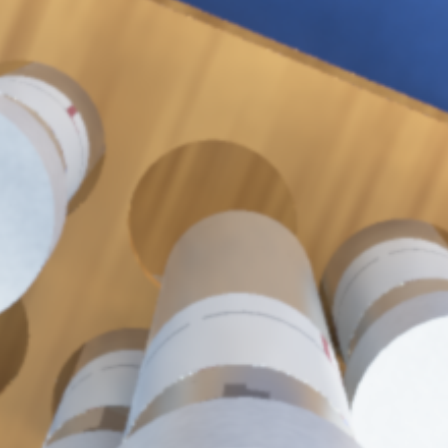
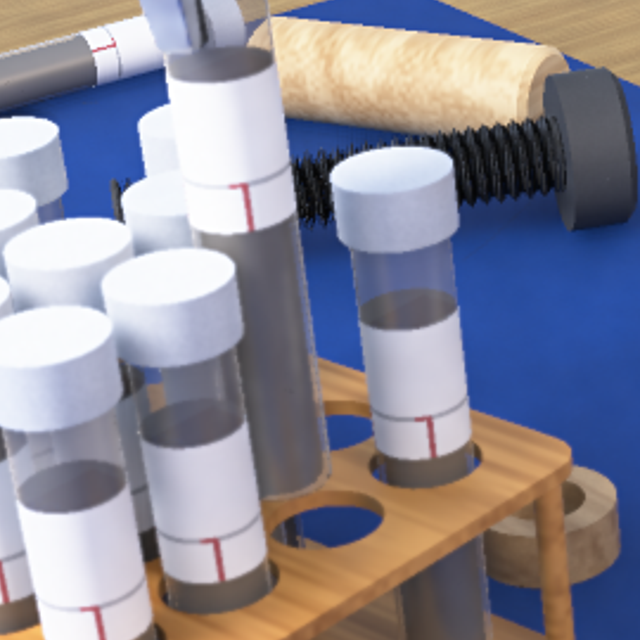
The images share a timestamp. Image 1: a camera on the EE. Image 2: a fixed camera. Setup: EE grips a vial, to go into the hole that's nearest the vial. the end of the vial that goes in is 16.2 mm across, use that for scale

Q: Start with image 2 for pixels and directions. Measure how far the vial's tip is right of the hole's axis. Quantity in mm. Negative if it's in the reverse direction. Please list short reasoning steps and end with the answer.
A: Tip at (282, 480), hole at (325, 519)
Gap along the axis ≈ 8.3 mm
Pushed straight in, it lands at (289, 525)
Its miss has a component of 37.1 px left
Scale that way ≈ 6.19 px/mm
Offset = 37.1 / 6.19 = 6.0 mm
=> -6.0
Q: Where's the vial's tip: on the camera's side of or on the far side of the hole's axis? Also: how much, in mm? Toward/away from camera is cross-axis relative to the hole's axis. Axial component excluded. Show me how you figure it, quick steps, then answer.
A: Tip at (282, 480), hole at (325, 519)
Gap along the axis ≈ 8.3 mm
Pushed straight in, it lands at (289, 525)
Its miss has a component of 0.6 px towards the camera
Scale that way ≈ 2.99 px/mm
Offset = 0.6 / 2.99 = 0.2 mm
=> Camera's side, 0.2 mm
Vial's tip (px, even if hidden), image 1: (238, 282)
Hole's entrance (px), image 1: (212, 223)
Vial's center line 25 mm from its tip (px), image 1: (238, 333)
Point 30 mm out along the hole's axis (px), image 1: (207, 272)
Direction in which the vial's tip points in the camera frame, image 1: [0.02, -0.12, 0.99]
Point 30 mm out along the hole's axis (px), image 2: (302, 352)
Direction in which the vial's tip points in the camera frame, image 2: [0.10, 0.88, 0.47]
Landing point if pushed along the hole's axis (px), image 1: (238, 269)
